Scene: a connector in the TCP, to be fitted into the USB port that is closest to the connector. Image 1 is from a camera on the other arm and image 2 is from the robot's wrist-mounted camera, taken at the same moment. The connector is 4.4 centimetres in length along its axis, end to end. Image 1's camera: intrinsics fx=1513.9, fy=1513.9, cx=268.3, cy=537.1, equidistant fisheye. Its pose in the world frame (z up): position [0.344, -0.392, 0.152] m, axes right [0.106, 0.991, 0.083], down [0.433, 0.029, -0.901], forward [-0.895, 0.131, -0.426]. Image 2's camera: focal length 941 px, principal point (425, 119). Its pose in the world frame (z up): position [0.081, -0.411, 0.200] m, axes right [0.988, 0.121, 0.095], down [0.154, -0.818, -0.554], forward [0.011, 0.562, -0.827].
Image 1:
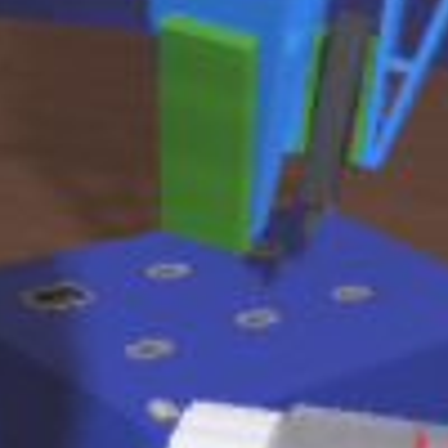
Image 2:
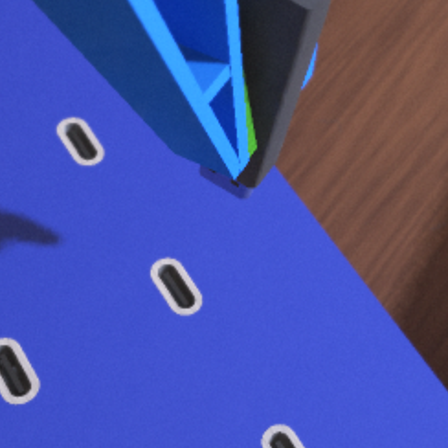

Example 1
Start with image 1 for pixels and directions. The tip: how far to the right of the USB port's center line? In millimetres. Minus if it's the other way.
6.1
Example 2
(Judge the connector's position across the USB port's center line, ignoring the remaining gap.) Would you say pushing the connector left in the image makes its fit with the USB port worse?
No
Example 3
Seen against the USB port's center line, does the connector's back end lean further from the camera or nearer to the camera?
Nearer
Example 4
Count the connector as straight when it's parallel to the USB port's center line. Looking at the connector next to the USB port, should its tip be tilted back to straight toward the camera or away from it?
Its tip should be tilted back toward the camera.
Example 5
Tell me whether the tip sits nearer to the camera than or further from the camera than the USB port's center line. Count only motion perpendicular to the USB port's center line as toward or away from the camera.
Nearer
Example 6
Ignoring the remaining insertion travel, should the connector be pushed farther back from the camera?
Yes.
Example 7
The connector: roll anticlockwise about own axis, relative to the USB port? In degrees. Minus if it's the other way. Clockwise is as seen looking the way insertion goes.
27
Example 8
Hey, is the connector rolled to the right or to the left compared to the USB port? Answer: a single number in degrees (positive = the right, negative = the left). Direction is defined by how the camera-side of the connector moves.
27
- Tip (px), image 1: (310, 229)
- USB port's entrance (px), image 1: (258, 318)
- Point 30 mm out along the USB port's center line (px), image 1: (289, 183)
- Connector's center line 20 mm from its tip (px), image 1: (330, 137)
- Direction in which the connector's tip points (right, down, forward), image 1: [-0.18, 0.79, 0.59]
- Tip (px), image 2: (225, 182)
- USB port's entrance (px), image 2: (176, 286)
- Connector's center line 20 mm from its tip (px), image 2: (247, 100)
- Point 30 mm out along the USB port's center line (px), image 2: (182, 175)
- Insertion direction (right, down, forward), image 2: [-0.22, 0.62, 0.75]
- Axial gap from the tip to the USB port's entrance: 22.9 mm
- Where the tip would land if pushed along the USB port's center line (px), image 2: (215, 263)
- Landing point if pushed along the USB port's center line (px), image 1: (285, 332)
